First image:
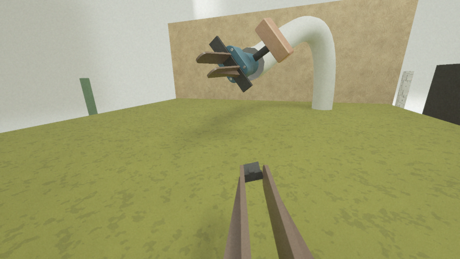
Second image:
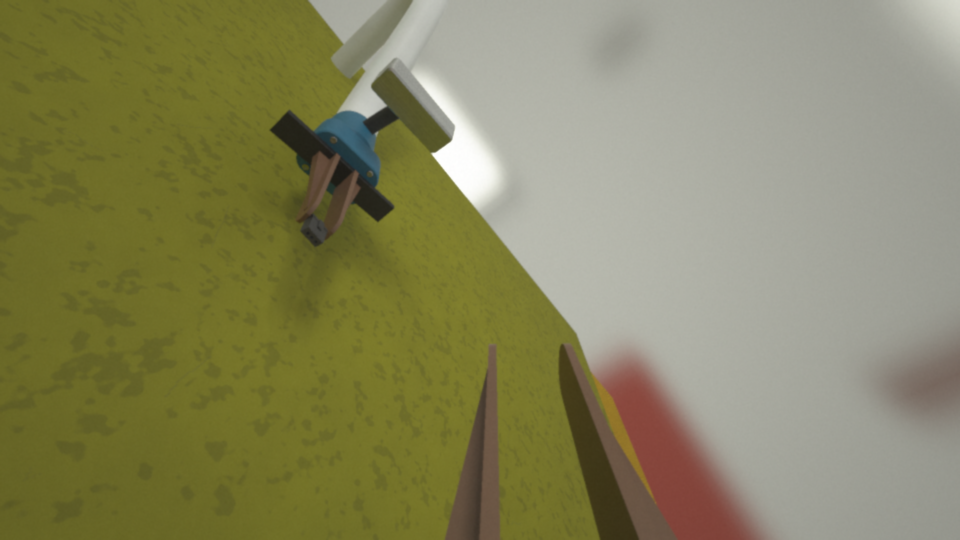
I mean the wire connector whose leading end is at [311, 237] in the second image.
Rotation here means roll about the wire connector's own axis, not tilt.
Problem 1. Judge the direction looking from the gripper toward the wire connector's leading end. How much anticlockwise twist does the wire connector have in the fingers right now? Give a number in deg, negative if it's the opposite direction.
14
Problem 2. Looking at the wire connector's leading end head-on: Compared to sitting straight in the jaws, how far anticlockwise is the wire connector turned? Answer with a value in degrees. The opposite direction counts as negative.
-14
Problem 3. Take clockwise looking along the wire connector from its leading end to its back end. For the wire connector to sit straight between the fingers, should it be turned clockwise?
no
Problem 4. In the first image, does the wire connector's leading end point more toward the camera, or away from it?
away
